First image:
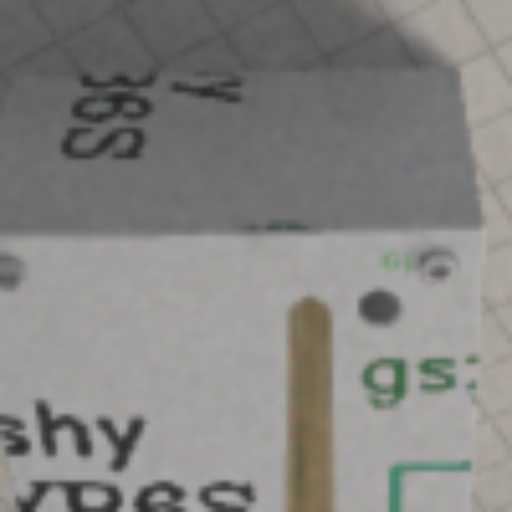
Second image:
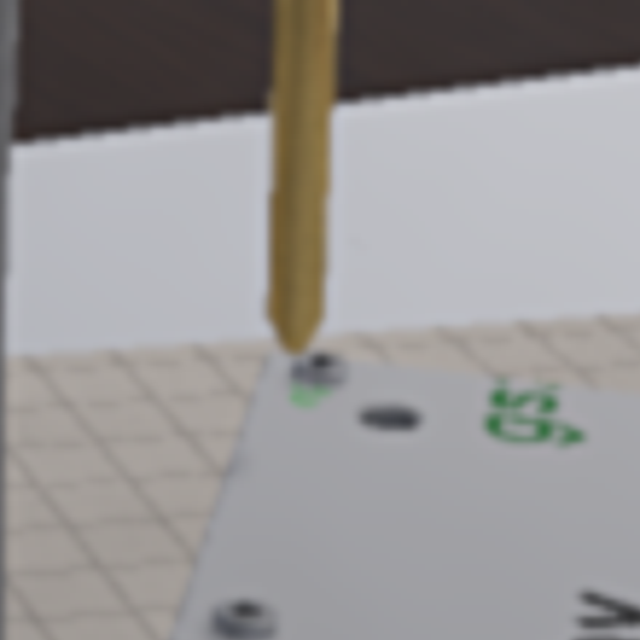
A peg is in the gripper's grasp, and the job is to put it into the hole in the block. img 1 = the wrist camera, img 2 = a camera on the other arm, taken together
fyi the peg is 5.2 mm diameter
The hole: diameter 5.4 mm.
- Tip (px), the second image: [294, 350]
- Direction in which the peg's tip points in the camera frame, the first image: [0.00, -0.39, 0.92]
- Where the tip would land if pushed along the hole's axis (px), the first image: [310, 259]
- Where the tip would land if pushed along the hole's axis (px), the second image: [285, 441]
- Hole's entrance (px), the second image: [388, 416]
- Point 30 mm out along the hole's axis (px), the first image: [386, 474]
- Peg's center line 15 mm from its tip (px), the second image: [299, 185]

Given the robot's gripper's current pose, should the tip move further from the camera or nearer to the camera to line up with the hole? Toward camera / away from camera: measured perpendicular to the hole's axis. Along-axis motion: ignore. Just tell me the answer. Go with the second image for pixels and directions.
Further

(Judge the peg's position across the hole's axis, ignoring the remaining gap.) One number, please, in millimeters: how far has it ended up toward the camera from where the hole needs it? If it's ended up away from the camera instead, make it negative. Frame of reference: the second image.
+7.9 mm
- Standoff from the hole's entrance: 8.6 mm
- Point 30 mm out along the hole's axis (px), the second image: [424, 95]
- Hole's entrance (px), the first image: [379, 309]
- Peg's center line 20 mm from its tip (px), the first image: [310, 405]
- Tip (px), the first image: [309, 302]

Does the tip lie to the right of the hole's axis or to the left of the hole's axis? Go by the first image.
Left

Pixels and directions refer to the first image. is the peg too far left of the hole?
yes
